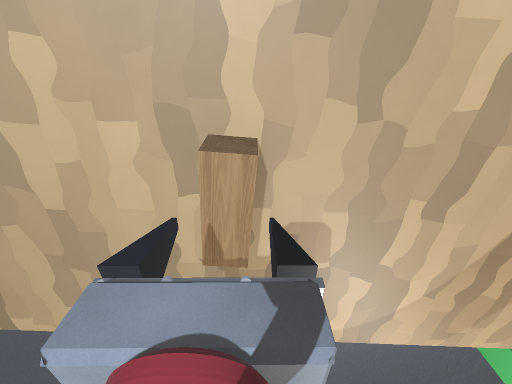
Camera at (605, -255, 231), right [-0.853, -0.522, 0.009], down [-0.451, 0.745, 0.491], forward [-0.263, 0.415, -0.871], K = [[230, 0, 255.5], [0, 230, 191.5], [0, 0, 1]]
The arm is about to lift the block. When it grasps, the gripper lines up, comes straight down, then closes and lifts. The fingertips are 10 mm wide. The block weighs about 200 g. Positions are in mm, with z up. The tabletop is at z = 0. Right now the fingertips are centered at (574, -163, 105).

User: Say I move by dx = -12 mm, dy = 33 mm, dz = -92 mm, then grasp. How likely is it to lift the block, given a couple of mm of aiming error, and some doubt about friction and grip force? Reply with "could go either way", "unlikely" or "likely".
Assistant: likely

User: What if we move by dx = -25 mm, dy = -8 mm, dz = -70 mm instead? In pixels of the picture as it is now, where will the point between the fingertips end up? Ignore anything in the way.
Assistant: (258, 183)

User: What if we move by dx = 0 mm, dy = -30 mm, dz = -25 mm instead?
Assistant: (246, 173)
